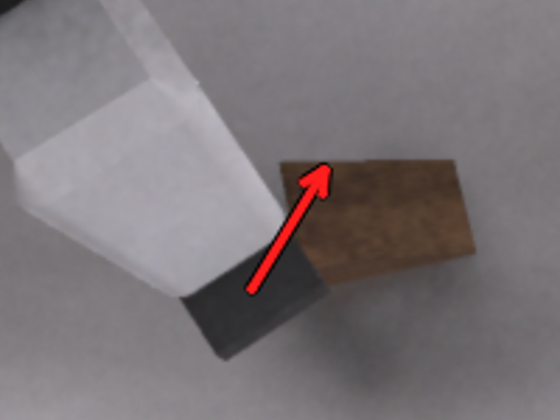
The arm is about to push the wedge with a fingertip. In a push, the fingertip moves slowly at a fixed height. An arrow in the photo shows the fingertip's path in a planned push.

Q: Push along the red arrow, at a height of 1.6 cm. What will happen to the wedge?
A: It slides, and turns clockwise by about 20° (seen from above).

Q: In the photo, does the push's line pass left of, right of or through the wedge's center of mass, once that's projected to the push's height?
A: Left of it

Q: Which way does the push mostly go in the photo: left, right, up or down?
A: up

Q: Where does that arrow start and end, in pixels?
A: From (251, 289) to (324, 169)
